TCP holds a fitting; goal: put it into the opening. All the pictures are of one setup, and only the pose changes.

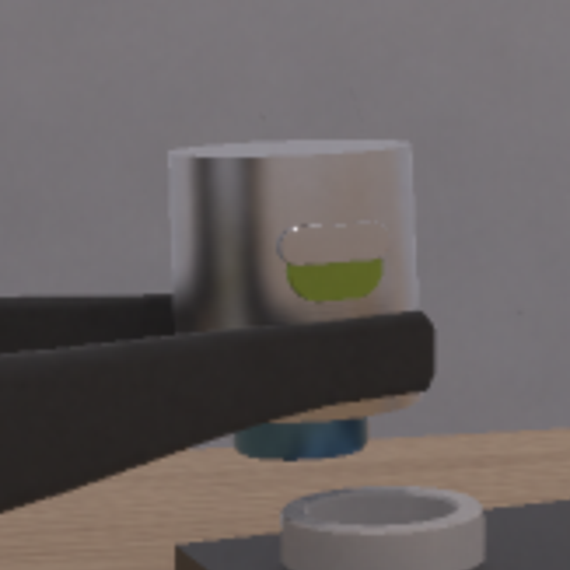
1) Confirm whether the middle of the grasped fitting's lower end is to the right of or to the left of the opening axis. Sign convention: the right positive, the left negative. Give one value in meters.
-0.011
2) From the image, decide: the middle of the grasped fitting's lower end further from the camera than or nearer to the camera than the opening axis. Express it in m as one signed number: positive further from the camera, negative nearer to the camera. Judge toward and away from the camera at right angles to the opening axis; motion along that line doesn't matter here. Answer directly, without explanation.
0.010

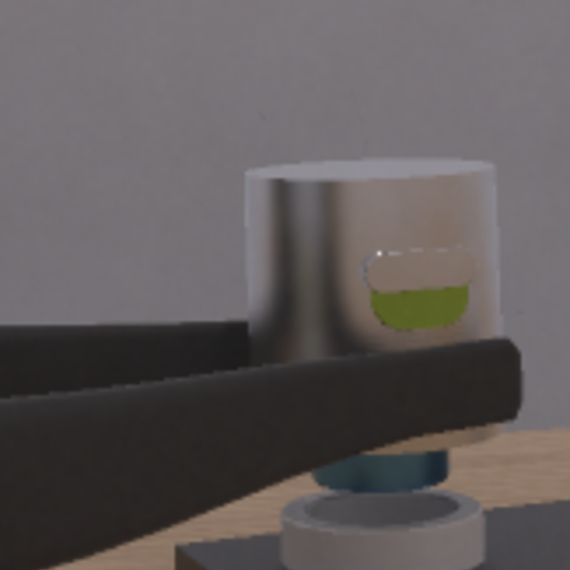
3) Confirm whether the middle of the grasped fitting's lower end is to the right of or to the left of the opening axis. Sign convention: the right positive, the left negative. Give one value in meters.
0.000
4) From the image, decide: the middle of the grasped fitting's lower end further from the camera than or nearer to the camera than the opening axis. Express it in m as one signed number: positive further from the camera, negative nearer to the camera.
0.000

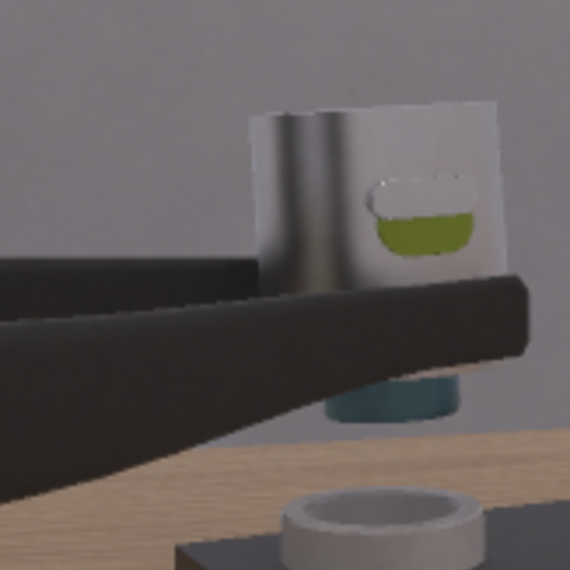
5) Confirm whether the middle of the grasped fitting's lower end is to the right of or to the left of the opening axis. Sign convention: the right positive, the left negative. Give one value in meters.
0.002
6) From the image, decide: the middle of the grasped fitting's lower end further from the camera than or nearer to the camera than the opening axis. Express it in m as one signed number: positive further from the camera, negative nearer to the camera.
0.004

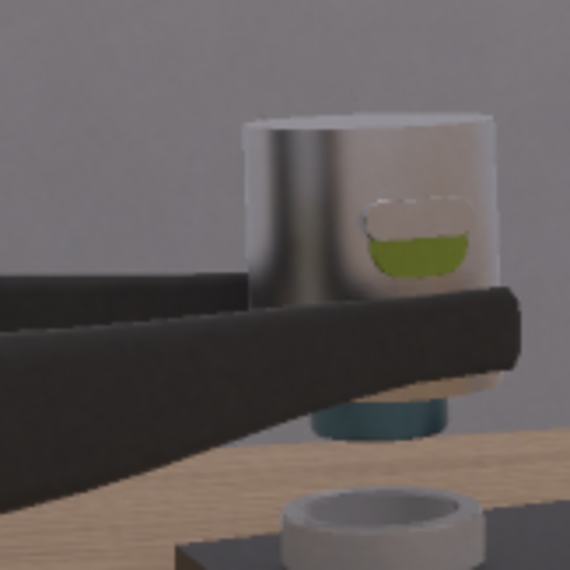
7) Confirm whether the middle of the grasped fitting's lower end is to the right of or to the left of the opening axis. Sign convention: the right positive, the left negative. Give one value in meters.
0.000
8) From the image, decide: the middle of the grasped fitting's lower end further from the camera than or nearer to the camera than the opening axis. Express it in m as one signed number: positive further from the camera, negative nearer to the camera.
0.000

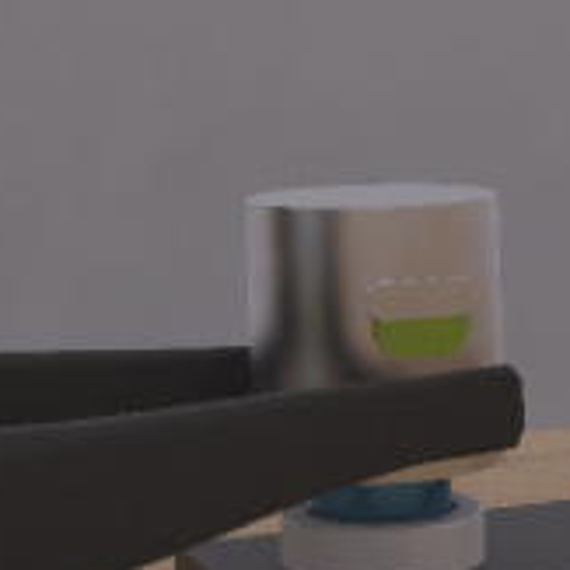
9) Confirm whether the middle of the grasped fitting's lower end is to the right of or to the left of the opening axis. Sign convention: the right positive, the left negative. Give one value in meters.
0.000
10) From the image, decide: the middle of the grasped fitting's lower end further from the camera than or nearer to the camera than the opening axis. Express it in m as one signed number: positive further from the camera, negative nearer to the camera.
0.000

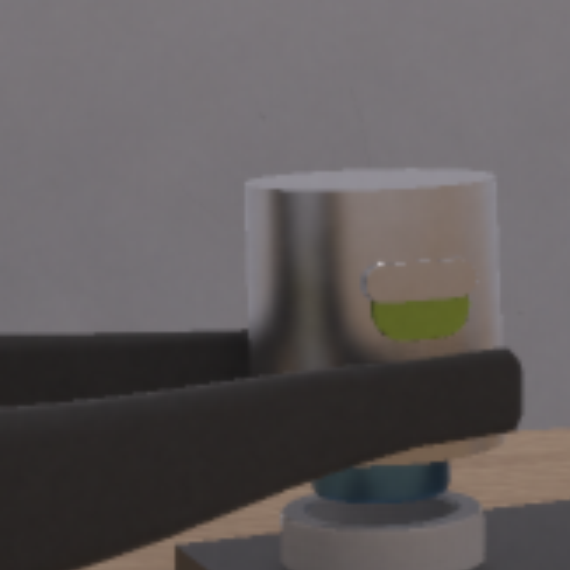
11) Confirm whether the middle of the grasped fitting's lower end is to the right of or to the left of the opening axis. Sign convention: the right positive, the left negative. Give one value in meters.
0.000
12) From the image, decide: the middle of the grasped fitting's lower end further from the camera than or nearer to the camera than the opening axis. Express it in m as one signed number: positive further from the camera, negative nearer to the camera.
0.000

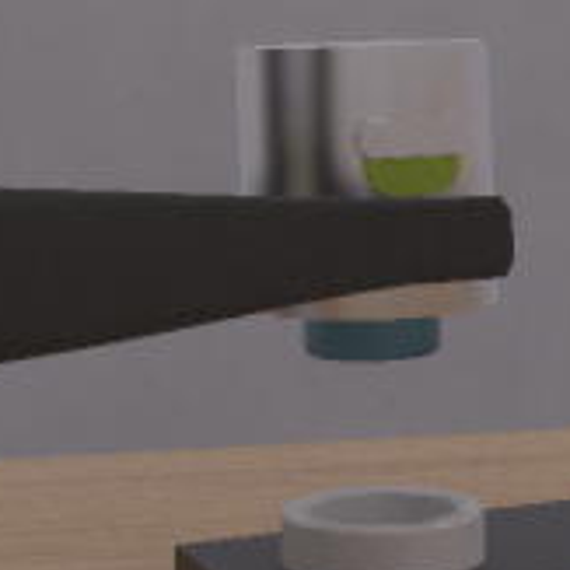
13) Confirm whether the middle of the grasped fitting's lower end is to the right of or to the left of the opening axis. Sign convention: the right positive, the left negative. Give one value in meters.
0.000
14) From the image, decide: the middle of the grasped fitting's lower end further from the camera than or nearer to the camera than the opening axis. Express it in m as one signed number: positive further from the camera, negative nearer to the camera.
0.000

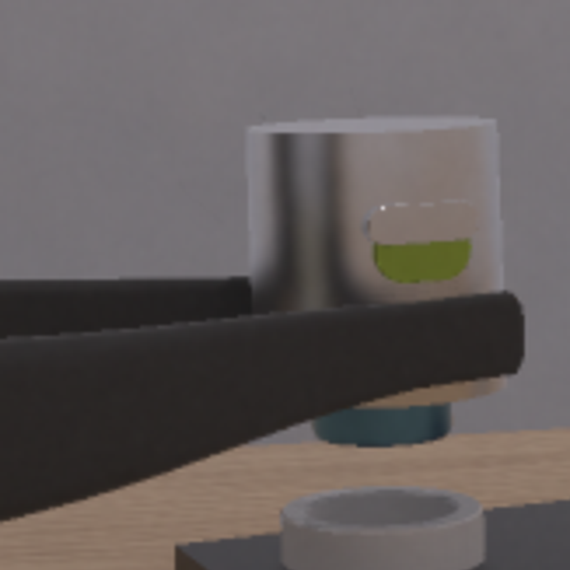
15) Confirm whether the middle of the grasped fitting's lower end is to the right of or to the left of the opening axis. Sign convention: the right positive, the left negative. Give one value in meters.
0.001
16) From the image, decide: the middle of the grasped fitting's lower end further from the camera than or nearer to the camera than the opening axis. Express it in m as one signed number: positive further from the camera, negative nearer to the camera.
0.000
